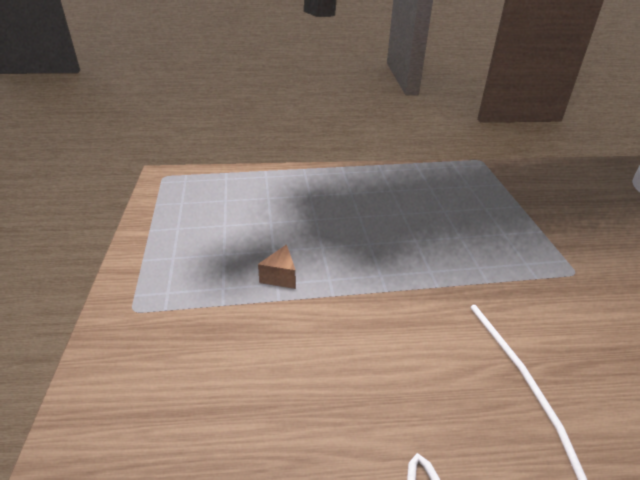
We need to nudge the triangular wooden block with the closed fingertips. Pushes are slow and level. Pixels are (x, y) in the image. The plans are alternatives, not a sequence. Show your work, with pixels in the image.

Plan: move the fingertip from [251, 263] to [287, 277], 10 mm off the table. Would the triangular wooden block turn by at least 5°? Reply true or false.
Center of mass: [280, 268]
Looking along the push, its line passes 5 mm right of the center of mass.
Pushing on the right turns it counterclockwise.
Answer: true

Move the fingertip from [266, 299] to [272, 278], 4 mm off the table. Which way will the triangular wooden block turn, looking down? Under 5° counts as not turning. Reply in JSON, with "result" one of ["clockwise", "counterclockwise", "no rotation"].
Center of mass: [280, 268]
Looking along the push, its line passes 7 mm left of the center of mass.
Pushing on the left turns it clockwise.
Answer: {"result": "clockwise"}
